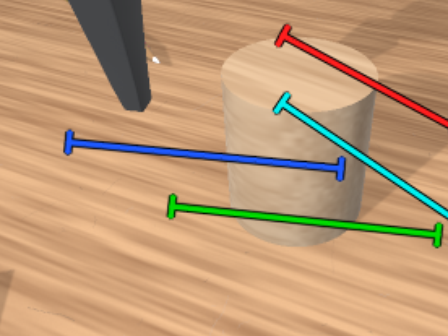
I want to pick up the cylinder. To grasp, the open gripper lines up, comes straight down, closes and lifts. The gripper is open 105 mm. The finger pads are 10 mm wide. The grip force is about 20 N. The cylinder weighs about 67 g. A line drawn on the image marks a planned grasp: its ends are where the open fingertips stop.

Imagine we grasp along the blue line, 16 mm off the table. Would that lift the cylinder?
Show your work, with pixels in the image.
Open fingertips: (68, 142) and (340, 168)
Way in: a finger hits the cylinder at (364, 70).
Answer: No.
